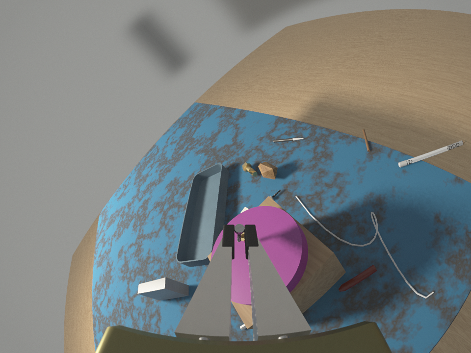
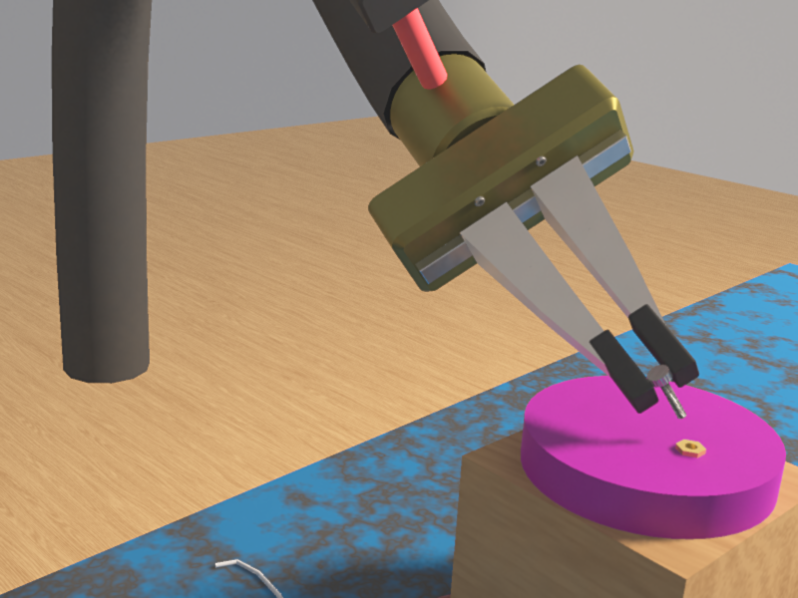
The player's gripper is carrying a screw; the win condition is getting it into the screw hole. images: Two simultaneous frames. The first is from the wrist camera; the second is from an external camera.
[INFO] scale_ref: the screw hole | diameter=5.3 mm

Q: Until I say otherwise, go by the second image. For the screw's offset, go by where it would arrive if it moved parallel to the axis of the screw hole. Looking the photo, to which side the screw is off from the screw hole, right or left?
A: Left

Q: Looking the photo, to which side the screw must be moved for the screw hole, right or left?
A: Right

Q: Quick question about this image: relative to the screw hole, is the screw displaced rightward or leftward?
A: It's displaced leftward.

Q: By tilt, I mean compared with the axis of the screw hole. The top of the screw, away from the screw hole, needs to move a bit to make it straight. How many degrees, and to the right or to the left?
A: 29° to the right

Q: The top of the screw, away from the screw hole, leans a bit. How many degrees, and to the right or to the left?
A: 29° to the left

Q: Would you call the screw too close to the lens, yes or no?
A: No

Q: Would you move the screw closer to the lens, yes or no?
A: Yes

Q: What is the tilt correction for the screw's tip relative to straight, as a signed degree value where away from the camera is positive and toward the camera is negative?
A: -20°

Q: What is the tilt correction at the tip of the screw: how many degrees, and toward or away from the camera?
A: 20° toward the camera
